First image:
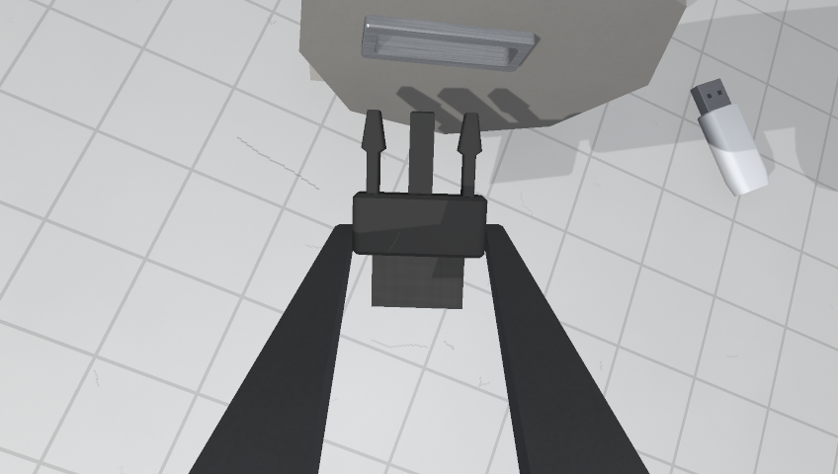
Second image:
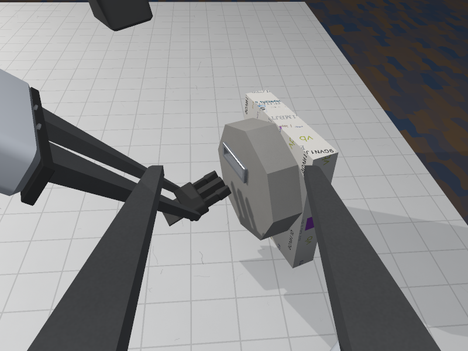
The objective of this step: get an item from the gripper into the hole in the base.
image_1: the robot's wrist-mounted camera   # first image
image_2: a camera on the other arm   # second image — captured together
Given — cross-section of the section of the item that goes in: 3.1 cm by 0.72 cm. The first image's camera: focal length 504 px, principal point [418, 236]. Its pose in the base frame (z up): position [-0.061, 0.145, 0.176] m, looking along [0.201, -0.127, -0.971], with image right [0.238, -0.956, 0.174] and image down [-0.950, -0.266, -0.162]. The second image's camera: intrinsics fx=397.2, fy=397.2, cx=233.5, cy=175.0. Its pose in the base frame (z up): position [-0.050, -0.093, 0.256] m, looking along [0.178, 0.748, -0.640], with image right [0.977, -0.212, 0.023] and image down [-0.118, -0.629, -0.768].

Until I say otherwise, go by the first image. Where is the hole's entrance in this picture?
[446, 51]
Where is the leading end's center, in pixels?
[422, 112]
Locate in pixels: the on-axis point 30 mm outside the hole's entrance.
[446, 179]
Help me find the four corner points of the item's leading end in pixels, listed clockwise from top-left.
[367, 109], [478, 112], [475, 115], [369, 111]
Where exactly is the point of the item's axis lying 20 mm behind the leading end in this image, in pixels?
[420, 190]
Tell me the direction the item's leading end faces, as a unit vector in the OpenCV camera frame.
[0.03, -0.99, -0.16]
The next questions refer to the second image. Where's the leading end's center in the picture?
[222, 181]
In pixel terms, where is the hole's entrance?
[232, 162]
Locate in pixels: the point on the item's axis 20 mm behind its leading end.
[200, 194]
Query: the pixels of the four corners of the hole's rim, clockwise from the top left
[223, 146], [242, 170], [242, 179], [223, 155]
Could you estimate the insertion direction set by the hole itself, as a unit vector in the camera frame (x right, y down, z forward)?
[0.90, -0.26, 0.35]
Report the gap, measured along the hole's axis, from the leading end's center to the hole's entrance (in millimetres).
7.1
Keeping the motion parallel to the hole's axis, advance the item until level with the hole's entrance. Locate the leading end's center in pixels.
[231, 178]
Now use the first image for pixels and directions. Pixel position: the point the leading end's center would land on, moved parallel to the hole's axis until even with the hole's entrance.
[422, 86]
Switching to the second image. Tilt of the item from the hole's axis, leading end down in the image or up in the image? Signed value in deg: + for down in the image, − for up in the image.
-15
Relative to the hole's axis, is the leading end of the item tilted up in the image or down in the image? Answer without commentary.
Up
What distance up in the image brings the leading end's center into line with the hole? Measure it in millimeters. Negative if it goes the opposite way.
11.8
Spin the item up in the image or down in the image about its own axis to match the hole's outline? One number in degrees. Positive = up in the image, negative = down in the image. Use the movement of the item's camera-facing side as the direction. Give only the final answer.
-10
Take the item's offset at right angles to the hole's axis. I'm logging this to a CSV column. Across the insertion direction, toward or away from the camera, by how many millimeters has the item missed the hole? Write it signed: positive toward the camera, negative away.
-13.5
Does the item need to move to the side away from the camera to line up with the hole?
No
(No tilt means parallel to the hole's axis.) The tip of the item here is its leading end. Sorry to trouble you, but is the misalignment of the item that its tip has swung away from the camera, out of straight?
No
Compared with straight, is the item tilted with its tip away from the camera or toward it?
It's tilted with its tip toward the camera.
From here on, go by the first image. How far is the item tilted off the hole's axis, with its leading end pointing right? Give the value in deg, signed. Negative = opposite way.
2
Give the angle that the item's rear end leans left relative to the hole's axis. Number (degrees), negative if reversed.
2
